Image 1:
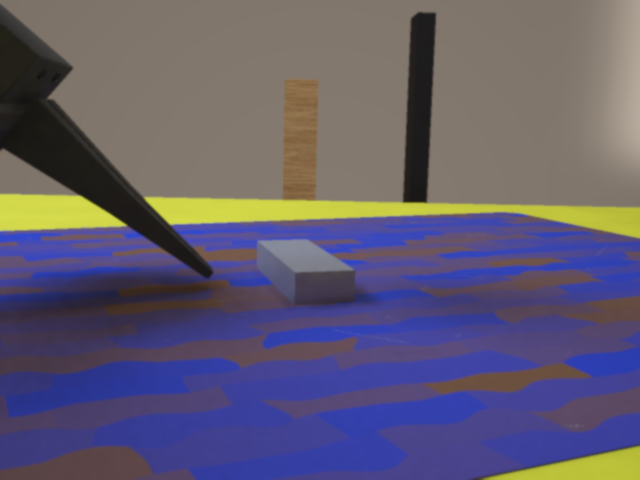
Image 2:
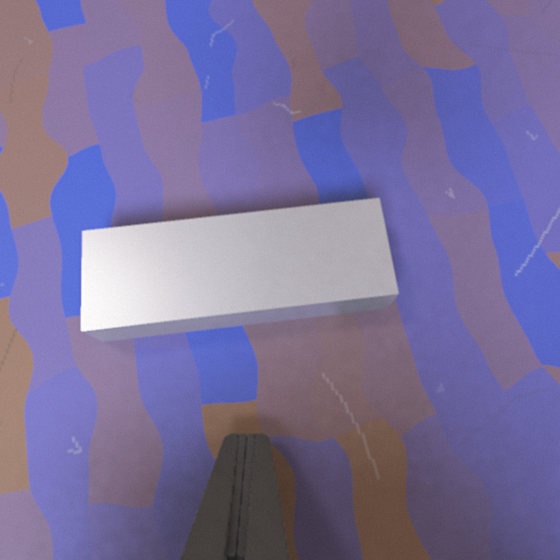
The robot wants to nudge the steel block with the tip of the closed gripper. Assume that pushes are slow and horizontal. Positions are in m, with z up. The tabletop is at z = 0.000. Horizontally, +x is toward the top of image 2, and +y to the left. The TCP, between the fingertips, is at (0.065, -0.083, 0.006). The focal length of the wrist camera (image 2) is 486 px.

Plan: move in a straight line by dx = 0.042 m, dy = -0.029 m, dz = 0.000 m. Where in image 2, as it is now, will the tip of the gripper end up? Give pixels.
(355, 279)

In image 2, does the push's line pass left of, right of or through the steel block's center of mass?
Right of it

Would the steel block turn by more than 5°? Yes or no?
Yes

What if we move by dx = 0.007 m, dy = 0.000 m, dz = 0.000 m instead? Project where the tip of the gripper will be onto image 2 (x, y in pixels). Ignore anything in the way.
(248, 411)
